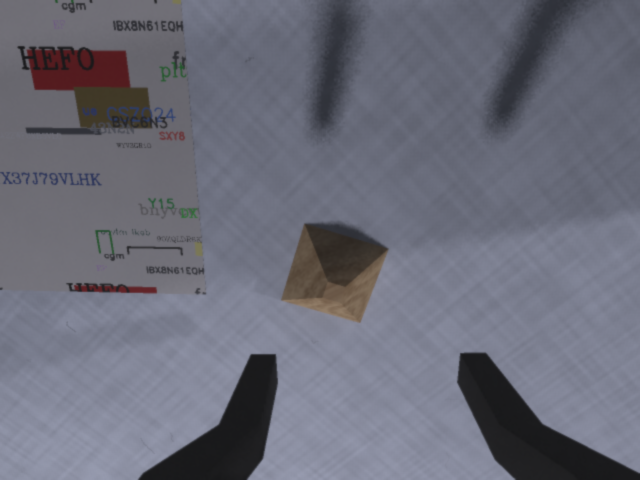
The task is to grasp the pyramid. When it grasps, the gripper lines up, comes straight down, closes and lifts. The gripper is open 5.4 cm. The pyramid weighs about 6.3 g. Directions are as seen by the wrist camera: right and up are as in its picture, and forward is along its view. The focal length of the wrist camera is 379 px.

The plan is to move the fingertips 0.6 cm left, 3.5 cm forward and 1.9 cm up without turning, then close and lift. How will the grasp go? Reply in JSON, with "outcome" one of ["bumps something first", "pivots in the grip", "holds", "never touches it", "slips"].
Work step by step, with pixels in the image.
Open fingertips: [270, 289] and [409, 288]
Their height above the table: 2.1 cm
Way in: clear.
Between the pads: nothing. They close 0.3 cm short of it.
Answer: {"outcome": "never touches it"}

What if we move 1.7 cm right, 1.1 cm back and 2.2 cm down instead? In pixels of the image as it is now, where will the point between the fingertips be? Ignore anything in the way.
[434, 466]

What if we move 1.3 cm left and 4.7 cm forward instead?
[322, 331]

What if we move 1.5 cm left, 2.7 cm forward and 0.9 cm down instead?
[316, 369]

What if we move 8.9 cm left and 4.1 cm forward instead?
[135, 334]
